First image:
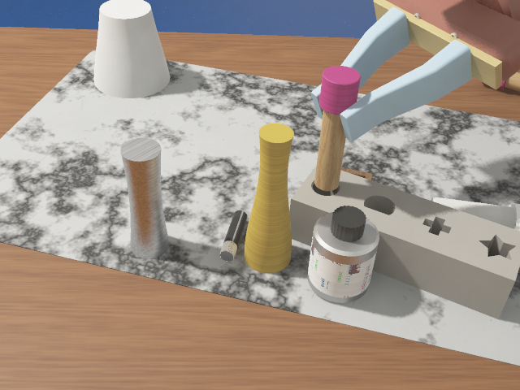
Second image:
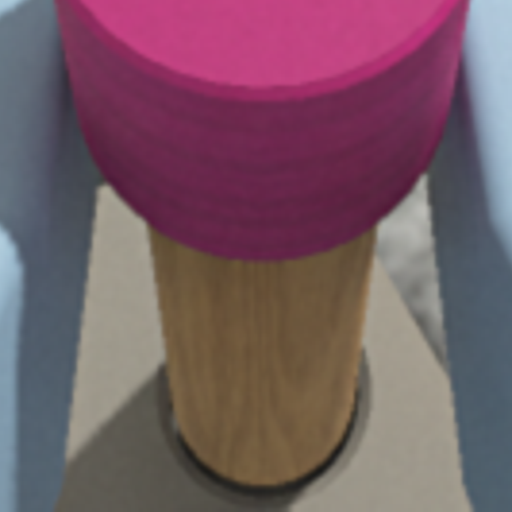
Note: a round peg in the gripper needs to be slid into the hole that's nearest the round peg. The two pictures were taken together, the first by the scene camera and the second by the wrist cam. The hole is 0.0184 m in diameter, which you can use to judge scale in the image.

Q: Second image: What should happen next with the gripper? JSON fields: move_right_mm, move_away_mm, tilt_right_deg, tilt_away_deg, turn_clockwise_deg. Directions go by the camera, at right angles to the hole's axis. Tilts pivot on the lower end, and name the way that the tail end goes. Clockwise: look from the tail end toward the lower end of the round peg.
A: {"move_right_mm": 0.1, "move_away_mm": 0.4, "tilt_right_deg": 0, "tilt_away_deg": 0, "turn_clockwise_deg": 0}
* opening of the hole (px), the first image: (325, 186)
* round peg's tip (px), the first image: (326, 185)
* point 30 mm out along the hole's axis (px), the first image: (330, 152)
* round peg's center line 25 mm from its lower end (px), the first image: (330, 157)
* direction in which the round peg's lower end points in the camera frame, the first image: [-0.04, 0.77, 0.64]
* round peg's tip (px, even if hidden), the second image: (262, 387)
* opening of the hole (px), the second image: (263, 386)
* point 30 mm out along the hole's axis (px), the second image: (262, 275)
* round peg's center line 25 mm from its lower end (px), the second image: (262, 297)
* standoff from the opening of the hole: 1.0 mm
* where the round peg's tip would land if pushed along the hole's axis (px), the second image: (262, 391)
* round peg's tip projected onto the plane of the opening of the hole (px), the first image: (326, 186)
